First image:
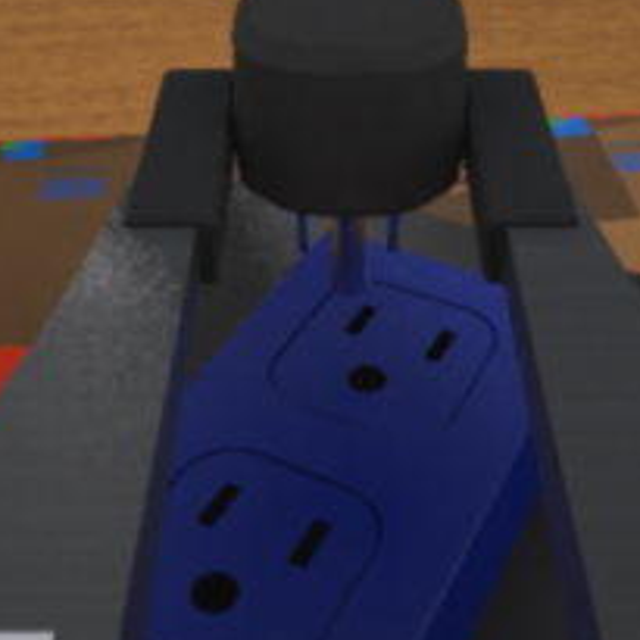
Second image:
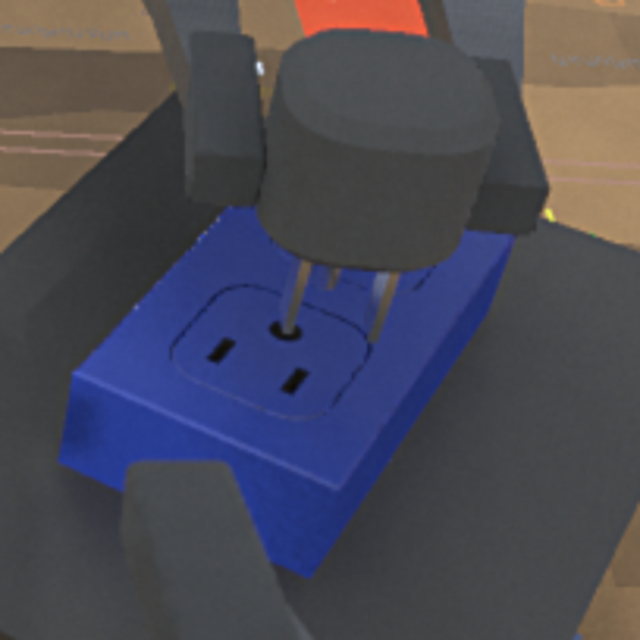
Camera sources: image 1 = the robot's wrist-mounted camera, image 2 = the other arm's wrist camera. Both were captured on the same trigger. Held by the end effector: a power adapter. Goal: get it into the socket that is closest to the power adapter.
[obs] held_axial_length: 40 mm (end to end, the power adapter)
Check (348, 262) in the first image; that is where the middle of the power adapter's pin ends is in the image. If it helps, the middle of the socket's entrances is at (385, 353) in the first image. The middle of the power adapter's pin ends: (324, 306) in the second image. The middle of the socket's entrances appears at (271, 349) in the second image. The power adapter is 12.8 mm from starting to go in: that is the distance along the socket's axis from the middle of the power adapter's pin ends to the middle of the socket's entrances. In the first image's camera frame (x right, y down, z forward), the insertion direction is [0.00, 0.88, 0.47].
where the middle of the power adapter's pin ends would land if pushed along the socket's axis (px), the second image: (306, 369)

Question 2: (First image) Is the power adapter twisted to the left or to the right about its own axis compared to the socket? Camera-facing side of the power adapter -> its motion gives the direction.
right

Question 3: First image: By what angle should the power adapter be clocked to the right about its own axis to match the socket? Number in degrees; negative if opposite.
-27
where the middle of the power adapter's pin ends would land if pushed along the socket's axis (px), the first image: (347, 333)
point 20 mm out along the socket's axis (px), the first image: (388, 238)
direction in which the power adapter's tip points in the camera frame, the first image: [0.00, 0.89, 0.47]
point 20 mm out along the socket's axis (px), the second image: (298, 248)
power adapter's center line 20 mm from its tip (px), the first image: (348, 139)

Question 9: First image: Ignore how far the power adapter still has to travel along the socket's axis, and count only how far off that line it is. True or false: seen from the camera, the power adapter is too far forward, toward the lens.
False

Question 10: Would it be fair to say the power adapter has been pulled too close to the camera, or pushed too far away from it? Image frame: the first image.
pushed
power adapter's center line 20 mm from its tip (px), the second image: (356, 198)

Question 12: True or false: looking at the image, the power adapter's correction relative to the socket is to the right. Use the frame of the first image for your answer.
True

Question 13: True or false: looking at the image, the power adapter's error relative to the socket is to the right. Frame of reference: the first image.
False

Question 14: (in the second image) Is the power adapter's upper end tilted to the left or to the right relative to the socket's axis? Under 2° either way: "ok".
ok
